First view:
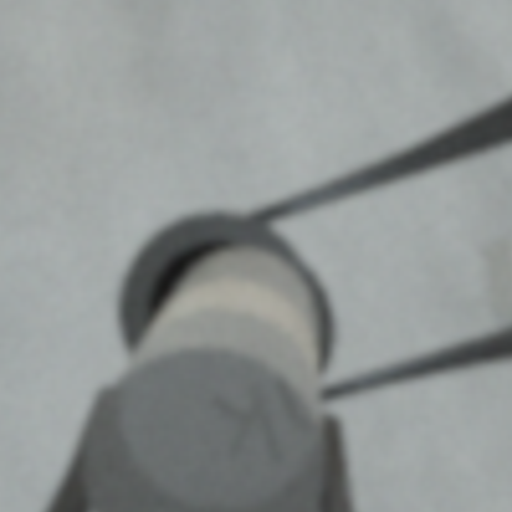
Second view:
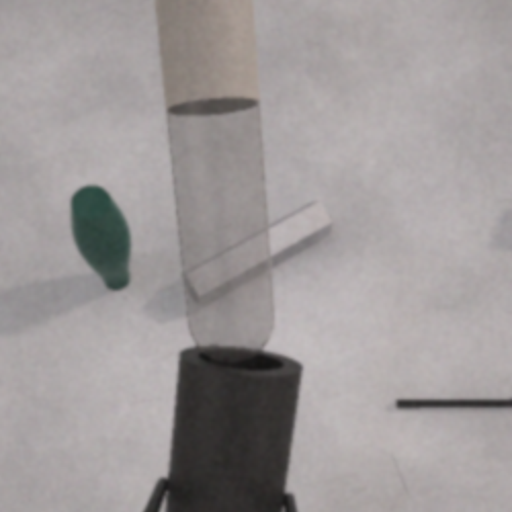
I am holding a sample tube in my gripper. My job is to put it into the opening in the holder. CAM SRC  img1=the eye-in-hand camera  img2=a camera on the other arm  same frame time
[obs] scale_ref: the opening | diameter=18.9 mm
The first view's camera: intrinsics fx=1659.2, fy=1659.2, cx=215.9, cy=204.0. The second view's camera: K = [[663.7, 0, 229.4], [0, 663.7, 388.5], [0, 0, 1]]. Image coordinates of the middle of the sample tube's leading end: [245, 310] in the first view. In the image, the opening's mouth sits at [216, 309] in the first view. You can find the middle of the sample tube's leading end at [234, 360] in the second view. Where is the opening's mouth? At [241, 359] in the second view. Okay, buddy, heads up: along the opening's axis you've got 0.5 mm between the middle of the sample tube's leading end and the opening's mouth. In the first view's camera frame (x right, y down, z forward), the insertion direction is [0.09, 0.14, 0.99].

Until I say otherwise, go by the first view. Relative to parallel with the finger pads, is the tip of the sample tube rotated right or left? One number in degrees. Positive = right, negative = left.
1
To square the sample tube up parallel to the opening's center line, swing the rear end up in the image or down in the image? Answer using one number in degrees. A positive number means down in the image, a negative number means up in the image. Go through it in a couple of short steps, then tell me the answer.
Tip at [245, 310]
50 mm back along its center line: [231, 365]
If it were straight, that would be at [209, 275]
The difference has a component of 89.2 px down in the image
At about 9.41 px/mm, that's 89.2 / 9.41 = 9.5 mm
Its rear end leans asin(9.5 / 50) = 11° that way, so its tip points up in the image
Final answer: -11
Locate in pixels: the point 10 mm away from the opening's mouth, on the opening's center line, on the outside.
[209, 303]
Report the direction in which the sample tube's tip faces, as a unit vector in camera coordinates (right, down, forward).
[0.05, -0.05, 1.00]
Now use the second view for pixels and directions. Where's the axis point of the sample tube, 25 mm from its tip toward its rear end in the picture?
[224, 240]
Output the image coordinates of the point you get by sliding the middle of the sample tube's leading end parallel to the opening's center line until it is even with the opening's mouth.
[234, 362]
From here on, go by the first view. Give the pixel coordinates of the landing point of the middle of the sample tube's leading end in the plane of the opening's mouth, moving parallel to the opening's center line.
[245, 310]
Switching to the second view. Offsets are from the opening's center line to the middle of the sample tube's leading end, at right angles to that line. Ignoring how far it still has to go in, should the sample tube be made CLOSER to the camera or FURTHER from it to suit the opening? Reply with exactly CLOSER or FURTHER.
FURTHER
